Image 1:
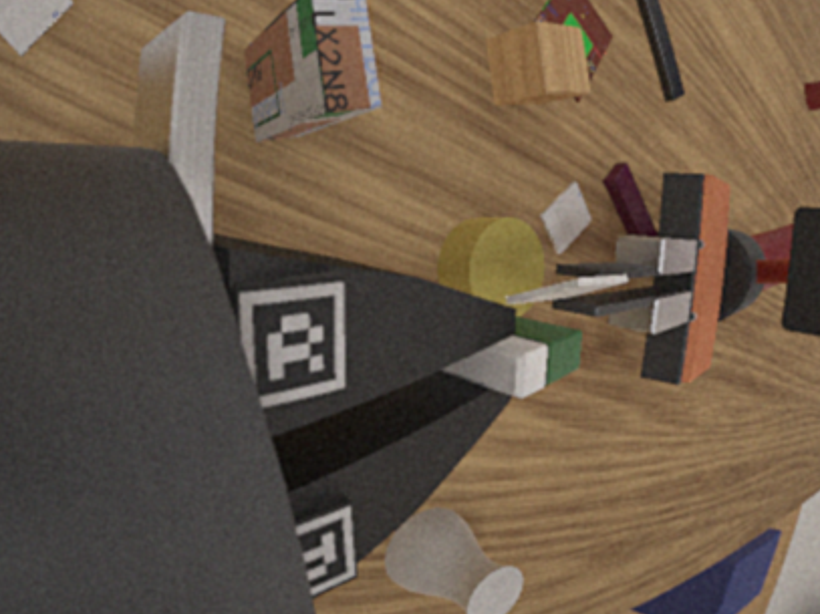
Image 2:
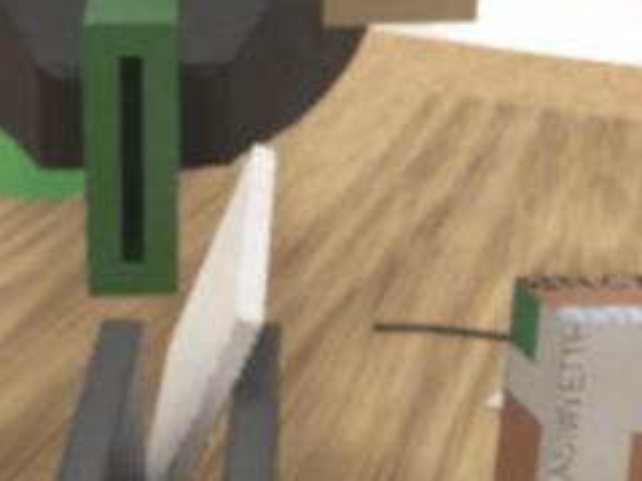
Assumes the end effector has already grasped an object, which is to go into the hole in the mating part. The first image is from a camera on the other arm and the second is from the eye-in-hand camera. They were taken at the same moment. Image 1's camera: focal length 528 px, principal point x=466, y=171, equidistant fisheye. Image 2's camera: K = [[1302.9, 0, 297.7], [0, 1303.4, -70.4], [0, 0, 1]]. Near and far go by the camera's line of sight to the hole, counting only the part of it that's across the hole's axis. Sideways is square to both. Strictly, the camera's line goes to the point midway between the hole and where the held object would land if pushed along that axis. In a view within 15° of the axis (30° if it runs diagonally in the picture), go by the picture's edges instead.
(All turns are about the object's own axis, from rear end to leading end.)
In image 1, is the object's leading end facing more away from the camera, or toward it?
toward

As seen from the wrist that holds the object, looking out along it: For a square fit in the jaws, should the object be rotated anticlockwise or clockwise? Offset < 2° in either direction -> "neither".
anticlockwise
